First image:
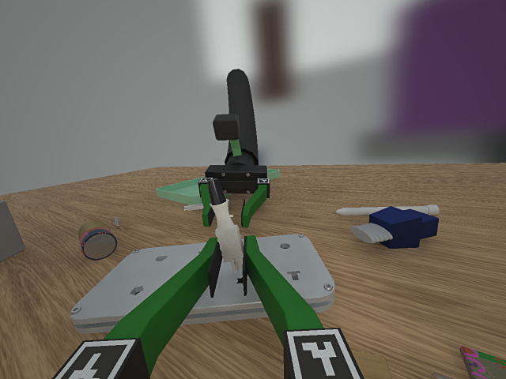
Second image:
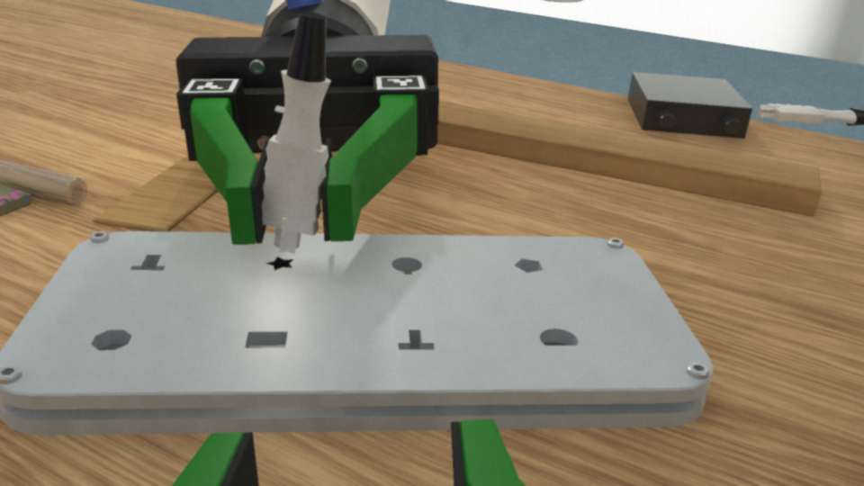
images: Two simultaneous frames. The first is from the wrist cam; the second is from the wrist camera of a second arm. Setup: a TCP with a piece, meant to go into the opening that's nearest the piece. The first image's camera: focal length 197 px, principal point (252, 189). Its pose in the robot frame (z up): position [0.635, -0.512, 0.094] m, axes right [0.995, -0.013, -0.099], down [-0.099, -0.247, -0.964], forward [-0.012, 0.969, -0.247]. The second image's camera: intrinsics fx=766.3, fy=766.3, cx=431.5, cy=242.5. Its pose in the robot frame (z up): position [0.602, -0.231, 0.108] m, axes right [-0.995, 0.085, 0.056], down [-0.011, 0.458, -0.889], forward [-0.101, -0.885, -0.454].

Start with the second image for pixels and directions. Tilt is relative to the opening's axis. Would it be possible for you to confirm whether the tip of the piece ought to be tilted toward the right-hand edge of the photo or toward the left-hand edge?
It ought to be tilted toward the right-hand edge.
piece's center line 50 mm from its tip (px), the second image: (308, 52)
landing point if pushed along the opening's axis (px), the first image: (238, 276)
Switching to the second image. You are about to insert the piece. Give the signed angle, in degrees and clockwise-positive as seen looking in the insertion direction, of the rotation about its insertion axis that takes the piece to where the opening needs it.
-12.2°
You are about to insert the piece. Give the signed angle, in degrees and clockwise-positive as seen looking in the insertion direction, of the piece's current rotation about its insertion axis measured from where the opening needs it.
+12.2°
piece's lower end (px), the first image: (237, 268)
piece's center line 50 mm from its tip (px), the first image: (216, 193)
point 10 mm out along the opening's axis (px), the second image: (279, 228)
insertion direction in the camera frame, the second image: [-0.06, 0.89, 0.45]
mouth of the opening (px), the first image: (241, 280)
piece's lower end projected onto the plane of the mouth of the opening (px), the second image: (287, 270)
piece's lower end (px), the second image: (286, 248)
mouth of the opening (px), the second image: (280, 263)
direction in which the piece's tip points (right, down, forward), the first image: [0.22, 0.95, 0.23]
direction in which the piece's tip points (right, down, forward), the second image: [-0.18, 0.88, 0.45]
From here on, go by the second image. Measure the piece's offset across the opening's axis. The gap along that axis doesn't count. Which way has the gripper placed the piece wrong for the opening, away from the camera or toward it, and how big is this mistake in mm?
Toward the camera, 3.9 mm.
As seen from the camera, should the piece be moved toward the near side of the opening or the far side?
far
